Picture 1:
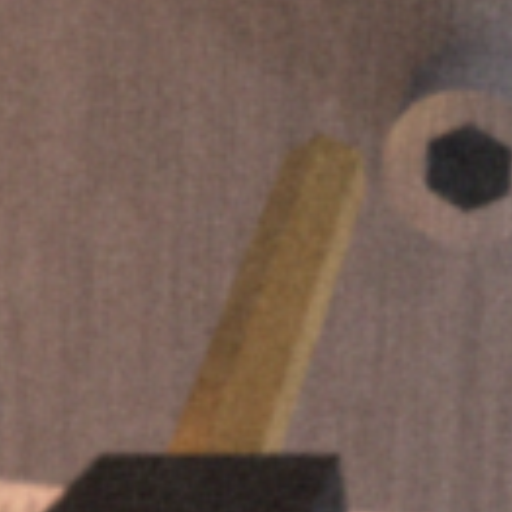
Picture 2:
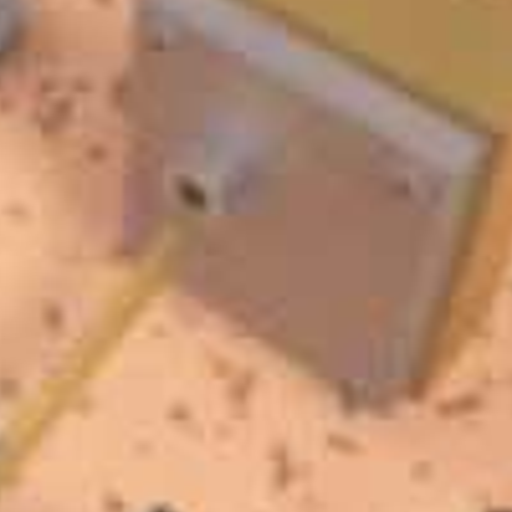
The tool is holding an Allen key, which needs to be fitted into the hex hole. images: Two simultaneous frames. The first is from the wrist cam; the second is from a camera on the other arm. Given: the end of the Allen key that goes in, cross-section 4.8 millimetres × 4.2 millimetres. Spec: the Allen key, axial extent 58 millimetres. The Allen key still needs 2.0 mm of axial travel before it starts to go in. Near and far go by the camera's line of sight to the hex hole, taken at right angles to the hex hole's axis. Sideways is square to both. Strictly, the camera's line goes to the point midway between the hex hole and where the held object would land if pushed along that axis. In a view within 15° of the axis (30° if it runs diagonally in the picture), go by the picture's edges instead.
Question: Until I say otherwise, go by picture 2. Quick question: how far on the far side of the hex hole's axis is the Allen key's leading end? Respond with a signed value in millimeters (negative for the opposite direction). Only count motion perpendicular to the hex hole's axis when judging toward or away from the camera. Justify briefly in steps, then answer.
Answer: Picture 2: tip at (177, 238), hex hole at (191, 194)
Picture 1: tip at (326, 168), hex hole at (468, 168)
Let g be the gap along the axis, d the offset away from picture 2's camera, and s the offset to the right in picture 2
s ≈ 2.3 mm
In picture 2 it looks 5.2 mm out along the axis: 0.88 g + 0.48 d = 5.2
In picture 1 it looks -7.4 mm across the axis (right is positive): -0.99 d - 0.15 s = -7.4
Solving: g = 2.0 mm, d = 7.1 mm
Answer: 7.1
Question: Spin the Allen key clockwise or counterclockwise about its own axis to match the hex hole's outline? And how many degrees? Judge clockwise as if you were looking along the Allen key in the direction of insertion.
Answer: 6° clockwise
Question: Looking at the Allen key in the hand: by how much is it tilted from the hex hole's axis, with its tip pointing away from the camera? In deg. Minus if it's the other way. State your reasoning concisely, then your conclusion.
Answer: Tip at (177, 238)
30 mm back along its center line: (40, 413)
If it were straight, that would be at (28, 406)
The difference has a component of 1.8 px closer to the camera
At about 2.97 px/mm, that's 1.8 / 2.97 = 0.6 mm
Its tail end leans asin(0.6 / 30) = 1° that way, so its tip points farther from the camera
Answer: 1
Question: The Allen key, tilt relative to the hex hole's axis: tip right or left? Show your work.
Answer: Tip at (177, 238)
30 mm back along its center line: (40, 413)
If it were straight, that would be at (28, 406)
The difference has a component of 13.6 px right
At about 8.43 px/mm, that's 13.6 / 8.43 = 1.6 mm
Its tail end leans asin(1.6 / 30) = 3° that way, so its tip points left
Answer: Left
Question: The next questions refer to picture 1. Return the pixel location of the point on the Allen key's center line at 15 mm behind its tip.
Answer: (272, 319)
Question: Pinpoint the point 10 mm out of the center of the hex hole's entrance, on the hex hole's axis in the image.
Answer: (444, 254)
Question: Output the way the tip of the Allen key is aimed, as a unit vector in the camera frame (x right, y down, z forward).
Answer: [-0.02, -0.44, 0.90]
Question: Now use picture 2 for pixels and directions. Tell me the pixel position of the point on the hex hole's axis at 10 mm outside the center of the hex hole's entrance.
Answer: (142, 249)
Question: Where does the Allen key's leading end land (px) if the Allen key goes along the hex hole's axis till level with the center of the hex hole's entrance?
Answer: (187, 227)
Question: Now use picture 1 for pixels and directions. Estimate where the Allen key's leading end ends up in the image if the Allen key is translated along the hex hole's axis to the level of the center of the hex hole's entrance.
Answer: (333, 152)
